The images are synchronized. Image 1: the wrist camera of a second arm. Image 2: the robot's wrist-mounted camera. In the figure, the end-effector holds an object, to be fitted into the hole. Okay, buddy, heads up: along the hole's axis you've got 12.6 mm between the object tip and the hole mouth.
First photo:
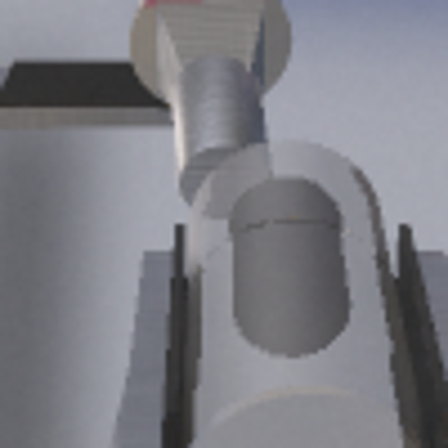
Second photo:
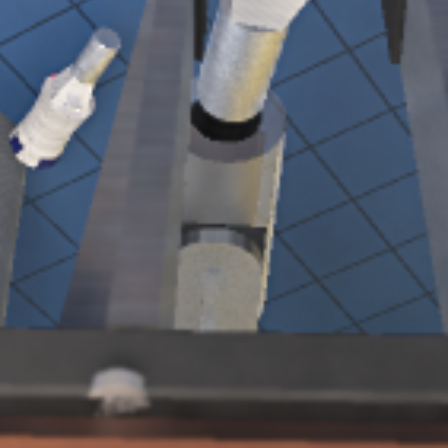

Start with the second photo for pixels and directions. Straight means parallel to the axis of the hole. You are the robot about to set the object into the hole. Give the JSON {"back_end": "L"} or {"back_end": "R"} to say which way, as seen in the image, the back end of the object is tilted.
{"back_end": "R"}

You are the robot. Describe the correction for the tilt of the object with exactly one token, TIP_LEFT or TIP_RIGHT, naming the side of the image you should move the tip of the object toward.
TIP_RIGHT

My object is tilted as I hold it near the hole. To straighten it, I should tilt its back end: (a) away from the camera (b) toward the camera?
a

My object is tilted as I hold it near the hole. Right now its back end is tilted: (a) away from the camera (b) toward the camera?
b

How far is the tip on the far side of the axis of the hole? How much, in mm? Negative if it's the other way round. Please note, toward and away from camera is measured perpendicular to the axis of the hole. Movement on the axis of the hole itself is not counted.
-7.6

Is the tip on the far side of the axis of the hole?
no
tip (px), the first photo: (225, 183)
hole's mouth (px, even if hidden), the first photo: (285, 226)
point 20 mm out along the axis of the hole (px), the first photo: (280, 159)
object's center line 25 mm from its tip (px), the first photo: (215, 86)
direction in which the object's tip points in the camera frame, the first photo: [0.06, 0.58, -0.81]
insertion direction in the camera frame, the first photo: [0.00, 0.46, -0.89]
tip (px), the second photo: (229, 95)
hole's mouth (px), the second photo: (226, 115)
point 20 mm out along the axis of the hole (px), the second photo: (232, 37)
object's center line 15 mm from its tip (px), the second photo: (247, 38)
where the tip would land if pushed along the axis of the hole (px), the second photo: (225, 144)
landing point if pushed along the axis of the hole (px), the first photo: (225, 226)
